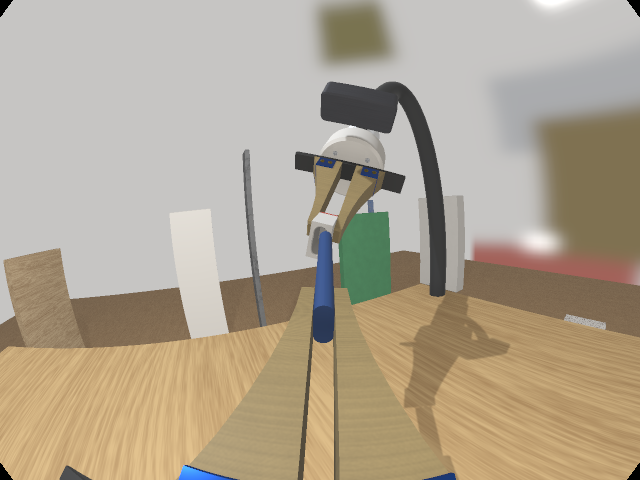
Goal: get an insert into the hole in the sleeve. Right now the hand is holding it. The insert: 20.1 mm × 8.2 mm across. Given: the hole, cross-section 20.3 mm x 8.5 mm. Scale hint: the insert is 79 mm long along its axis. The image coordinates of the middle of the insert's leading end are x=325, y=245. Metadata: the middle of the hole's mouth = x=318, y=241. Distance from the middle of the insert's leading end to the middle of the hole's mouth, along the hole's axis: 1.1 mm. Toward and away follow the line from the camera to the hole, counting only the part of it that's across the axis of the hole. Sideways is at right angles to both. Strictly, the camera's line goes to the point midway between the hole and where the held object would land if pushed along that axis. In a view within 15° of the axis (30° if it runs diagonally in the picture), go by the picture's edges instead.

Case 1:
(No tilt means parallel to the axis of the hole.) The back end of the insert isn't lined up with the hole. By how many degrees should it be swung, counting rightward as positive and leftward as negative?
-10°
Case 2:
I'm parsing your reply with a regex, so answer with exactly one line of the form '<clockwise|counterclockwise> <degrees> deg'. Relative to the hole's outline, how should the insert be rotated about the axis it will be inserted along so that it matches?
clockwise 10 deg
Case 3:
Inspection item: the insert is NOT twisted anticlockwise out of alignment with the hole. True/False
False
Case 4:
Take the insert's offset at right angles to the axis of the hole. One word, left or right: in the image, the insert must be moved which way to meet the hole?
left
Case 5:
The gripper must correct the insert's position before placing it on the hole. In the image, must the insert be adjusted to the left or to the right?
To the left
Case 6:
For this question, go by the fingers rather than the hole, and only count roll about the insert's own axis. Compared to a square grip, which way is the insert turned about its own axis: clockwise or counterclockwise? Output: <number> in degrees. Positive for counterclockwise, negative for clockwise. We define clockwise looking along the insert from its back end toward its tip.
0
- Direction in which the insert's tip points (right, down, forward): [0.03, -0.38, 0.93]
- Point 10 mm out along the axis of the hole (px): x=315, y=246
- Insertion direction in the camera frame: [0.20, -0.33, 0.92]
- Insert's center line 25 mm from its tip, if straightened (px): x=317, y=260
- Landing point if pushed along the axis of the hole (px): x=325, y=244
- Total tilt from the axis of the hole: 10 deg
